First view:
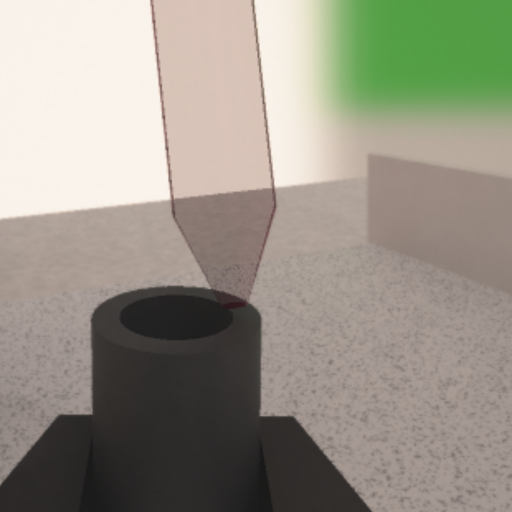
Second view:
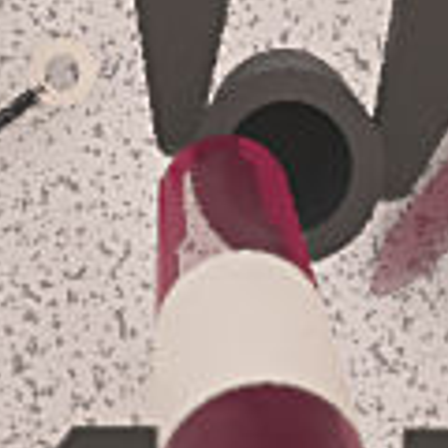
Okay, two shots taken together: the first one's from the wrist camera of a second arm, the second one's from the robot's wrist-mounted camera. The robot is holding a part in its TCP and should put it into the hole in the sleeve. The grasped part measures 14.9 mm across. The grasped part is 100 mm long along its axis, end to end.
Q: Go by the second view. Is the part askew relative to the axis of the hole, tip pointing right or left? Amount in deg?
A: left, 4°

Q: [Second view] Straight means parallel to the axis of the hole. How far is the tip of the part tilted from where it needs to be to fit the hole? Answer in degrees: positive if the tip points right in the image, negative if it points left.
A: -4°

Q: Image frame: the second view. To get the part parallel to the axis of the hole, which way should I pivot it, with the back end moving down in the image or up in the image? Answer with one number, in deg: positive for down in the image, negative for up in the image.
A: -9

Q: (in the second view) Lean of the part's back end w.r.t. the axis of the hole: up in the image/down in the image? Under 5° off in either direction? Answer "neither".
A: down

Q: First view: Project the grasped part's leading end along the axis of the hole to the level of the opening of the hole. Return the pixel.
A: [234, 311]

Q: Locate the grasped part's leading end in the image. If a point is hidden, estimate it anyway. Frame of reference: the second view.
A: [218, 166]

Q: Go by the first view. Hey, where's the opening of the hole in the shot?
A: [176, 315]

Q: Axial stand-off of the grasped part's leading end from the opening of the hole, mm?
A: 1.0 mm

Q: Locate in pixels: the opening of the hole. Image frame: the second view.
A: [287, 166]

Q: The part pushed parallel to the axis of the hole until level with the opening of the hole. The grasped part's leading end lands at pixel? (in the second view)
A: [218, 165]

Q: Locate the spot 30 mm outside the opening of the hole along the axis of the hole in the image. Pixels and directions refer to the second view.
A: [292, 206]

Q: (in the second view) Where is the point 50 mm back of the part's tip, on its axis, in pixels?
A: [241, 336]

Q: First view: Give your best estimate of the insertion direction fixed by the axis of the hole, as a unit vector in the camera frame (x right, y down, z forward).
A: [0.00, 0.99, 0.10]

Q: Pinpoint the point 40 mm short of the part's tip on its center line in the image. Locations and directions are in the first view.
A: [204, 26]

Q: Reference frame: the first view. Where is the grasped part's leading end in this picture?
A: [234, 305]

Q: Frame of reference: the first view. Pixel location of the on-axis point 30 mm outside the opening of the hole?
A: [176, 101]
